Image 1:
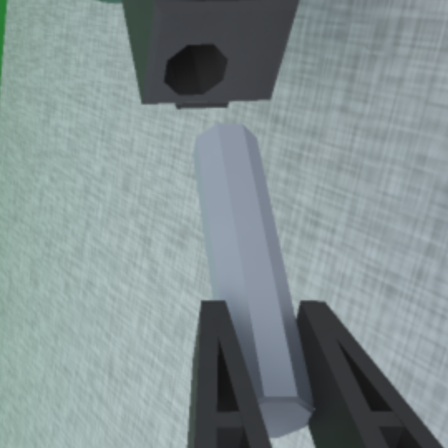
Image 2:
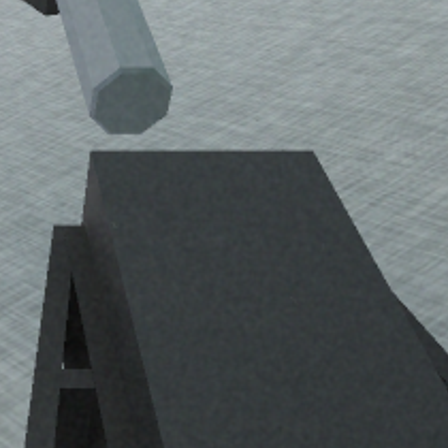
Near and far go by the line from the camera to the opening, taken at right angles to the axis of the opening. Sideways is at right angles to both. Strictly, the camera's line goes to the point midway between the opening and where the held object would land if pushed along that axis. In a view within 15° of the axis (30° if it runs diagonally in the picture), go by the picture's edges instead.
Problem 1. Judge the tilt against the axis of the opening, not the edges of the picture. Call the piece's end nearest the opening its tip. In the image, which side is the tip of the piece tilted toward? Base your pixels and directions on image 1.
Right

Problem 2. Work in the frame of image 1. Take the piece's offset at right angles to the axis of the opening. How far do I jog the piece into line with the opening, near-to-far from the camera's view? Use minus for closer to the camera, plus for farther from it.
+4.7 mm

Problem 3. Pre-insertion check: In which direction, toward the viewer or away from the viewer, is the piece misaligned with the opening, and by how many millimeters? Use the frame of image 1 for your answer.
Toward the viewer, 4.7 mm

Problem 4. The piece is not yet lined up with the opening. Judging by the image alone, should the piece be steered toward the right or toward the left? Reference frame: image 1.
Toward the left

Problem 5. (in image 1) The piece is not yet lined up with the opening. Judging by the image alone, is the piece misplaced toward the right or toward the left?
Toward the right

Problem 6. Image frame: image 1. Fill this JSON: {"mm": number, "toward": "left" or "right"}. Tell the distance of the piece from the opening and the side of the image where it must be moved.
{"mm": 1.8, "toward": "left"}

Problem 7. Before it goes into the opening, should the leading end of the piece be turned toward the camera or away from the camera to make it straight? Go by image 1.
toward

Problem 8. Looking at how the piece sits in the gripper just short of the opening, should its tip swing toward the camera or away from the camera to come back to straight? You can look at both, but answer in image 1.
Its tip should swing 4° toward the camera.
